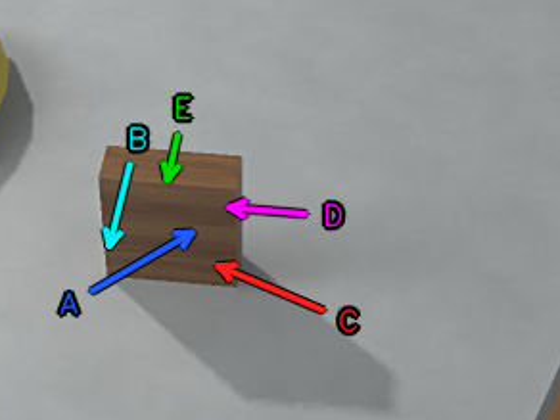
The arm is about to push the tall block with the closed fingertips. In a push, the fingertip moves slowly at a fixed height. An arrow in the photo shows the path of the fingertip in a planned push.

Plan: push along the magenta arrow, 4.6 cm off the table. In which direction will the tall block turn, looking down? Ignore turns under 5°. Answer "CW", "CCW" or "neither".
neither
